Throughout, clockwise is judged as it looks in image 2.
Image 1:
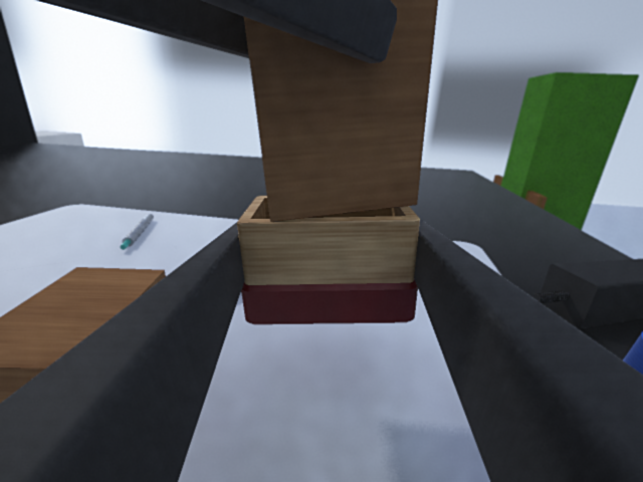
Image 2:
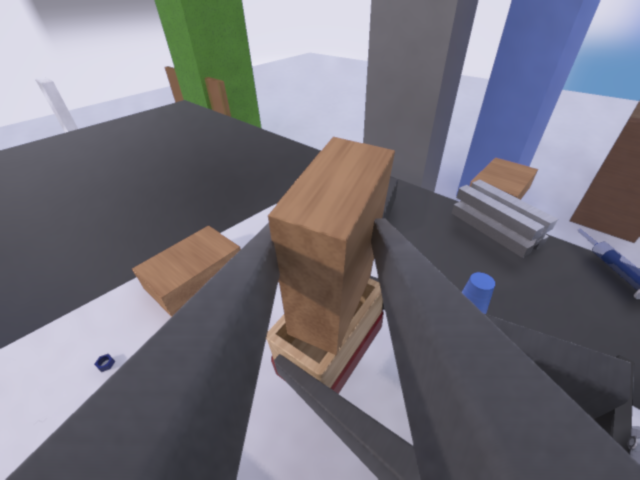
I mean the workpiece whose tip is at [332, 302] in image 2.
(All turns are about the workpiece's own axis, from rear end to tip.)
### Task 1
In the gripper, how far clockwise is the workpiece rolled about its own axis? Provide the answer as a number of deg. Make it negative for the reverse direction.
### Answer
+23
